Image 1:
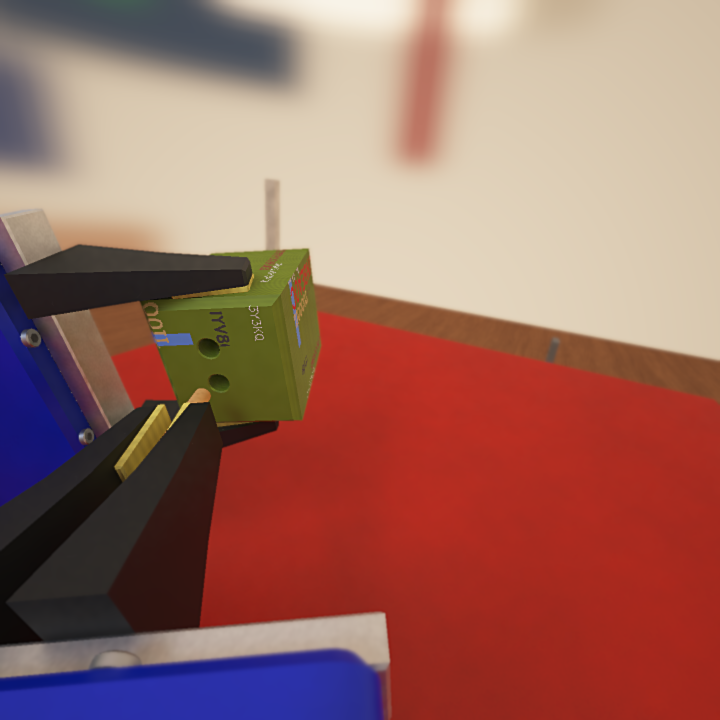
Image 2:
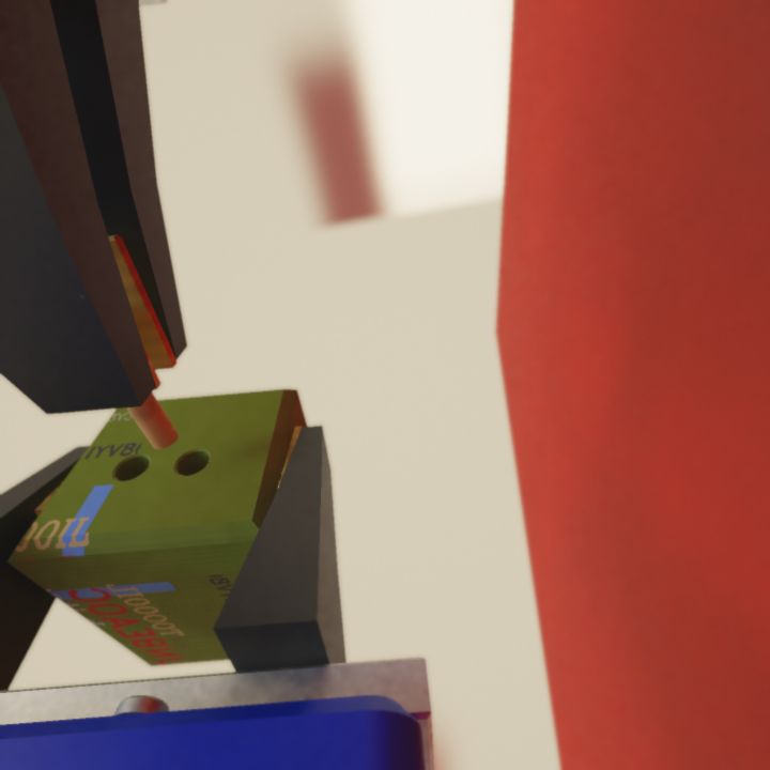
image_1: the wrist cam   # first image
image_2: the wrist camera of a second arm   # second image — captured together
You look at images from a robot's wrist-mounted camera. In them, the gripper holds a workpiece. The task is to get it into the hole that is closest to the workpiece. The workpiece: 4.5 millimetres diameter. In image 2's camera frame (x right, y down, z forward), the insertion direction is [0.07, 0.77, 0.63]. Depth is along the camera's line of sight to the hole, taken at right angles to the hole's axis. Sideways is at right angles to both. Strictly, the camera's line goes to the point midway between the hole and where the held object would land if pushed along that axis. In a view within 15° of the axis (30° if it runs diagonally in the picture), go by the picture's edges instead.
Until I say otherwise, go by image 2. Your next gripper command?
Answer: Swing the workpiece's tail end 4° toward the viewer, pivoting on its leading end. Shift the workpiece 1.9 mm to the right. Then push it straight in.
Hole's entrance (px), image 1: (218, 383)
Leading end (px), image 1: (202, 394)
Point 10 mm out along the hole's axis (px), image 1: (206, 402)
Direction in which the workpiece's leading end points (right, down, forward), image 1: [-0.01, -0.45, 0.89]
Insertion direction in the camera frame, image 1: [0.02, -0.50, 0.86]
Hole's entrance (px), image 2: (192, 461)
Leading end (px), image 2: (165, 440)
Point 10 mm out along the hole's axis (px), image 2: (171, 425)
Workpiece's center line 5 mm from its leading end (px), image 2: (152, 419)
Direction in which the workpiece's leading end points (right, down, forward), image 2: [0.13, 0.79, 0.59]
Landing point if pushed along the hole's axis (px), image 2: (183, 468)
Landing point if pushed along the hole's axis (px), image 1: (213, 379)
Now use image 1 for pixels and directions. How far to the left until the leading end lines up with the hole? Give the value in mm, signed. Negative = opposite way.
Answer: -2.0
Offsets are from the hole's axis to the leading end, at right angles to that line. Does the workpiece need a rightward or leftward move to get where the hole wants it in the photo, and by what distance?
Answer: Rightward, 2.0 mm
